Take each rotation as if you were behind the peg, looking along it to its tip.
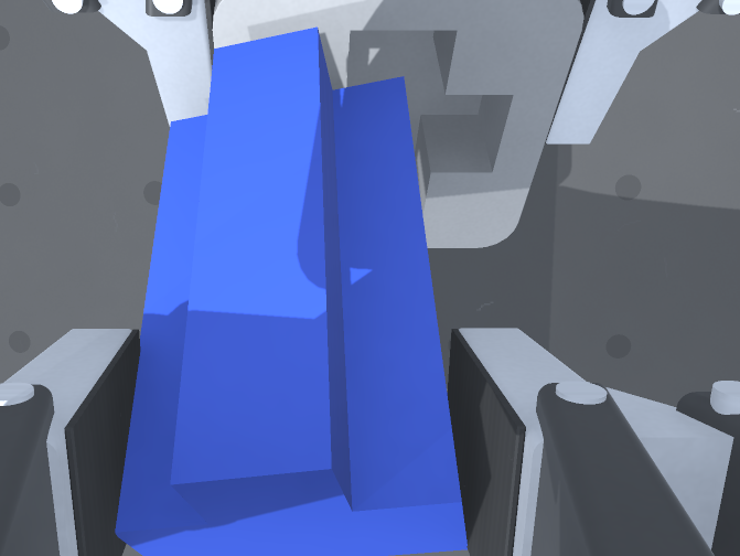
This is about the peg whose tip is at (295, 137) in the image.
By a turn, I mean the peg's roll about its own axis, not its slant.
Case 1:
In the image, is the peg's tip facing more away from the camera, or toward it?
away
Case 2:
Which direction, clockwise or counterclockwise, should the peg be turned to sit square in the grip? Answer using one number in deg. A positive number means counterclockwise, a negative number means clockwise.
-13
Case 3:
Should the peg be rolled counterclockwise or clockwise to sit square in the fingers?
clockwise
